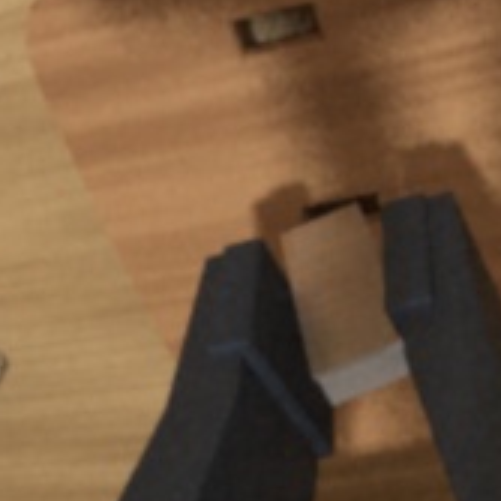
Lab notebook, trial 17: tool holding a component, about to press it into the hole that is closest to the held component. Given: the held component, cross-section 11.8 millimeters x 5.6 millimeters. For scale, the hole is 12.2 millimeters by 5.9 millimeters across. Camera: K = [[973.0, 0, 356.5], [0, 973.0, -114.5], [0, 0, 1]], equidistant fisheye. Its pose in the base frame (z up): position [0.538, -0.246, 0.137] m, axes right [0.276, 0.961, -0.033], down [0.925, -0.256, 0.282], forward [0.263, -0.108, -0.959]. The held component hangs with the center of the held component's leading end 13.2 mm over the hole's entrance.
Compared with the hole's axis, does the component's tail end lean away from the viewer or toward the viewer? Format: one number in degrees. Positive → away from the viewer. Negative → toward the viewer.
-5

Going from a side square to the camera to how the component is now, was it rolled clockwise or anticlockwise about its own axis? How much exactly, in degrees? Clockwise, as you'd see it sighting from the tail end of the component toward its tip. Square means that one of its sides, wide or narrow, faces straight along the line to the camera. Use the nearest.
Anticlockwise, 9 degrees

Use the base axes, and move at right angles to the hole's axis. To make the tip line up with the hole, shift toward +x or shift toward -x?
+x

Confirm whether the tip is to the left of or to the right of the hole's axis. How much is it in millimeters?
Left, 3 mm

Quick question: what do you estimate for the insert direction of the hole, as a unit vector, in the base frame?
[0.00, 0.00, -1.00]

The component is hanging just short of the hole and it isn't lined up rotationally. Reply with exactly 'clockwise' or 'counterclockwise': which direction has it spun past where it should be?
counterclockwise

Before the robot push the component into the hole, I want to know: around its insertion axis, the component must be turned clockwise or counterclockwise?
Clockwise

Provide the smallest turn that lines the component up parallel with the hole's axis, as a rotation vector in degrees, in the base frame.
[13, 0, 0]

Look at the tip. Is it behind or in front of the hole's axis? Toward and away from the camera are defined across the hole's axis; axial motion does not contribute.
In front

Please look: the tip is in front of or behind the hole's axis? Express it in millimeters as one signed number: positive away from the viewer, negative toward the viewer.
-7

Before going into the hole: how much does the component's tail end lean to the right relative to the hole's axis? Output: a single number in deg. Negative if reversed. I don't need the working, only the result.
12

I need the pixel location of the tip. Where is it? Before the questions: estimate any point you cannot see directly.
[325, 231]

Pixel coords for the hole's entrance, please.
[343, 216]

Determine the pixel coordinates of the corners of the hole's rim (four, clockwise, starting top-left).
[300, 209], [375, 194], [385, 223], [311, 238]

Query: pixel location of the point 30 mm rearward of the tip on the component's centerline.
[365, 364]

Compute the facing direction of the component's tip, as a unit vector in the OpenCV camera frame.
[-0.19, -0.21, 0.96]

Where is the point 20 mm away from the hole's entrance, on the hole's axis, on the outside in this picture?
[336, 297]

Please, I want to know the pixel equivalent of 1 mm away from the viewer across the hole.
5.1
